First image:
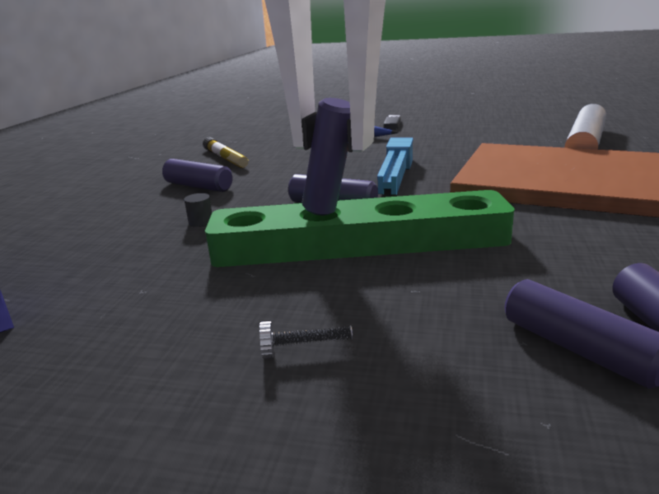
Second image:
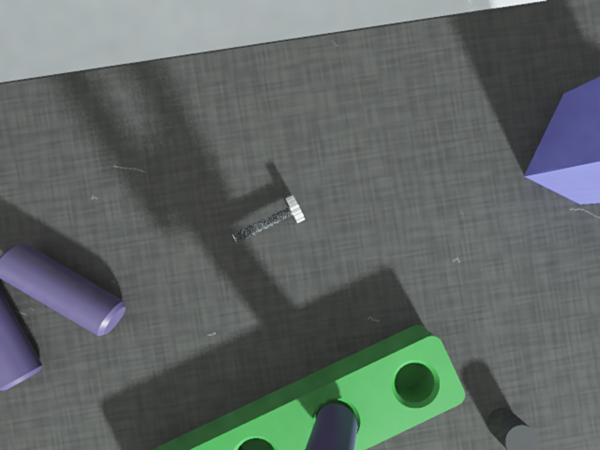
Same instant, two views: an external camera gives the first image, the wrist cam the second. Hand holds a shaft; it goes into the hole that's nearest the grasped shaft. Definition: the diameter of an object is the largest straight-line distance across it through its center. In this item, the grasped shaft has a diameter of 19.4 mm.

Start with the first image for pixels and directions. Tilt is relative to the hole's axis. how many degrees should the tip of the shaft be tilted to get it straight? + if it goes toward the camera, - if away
+6°

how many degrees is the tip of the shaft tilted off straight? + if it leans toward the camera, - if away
-6°

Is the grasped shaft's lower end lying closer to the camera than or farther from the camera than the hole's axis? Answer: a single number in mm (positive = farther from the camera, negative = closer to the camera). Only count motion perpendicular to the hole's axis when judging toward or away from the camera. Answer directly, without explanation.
-1.6

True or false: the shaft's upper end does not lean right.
false
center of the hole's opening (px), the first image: (320, 213)
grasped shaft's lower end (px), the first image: (318, 208)
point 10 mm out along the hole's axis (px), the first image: (319, 196)
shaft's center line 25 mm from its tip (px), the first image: (326, 167)
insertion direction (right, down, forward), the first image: [0.06, 0.90, 0.43]
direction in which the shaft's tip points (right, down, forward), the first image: [-0.17, 0.84, 0.51]
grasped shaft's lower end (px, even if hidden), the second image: (337, 422)
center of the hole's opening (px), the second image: (336, 422)
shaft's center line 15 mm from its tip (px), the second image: (332, 440)
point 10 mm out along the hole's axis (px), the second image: (338, 434)
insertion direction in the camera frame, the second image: [-0.02, 0.00, 1.00]
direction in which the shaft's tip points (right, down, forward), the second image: [0.23, 0.00, 0.97]
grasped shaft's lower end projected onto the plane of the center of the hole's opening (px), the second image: (336, 418)
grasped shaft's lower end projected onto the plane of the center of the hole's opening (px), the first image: (318, 214)
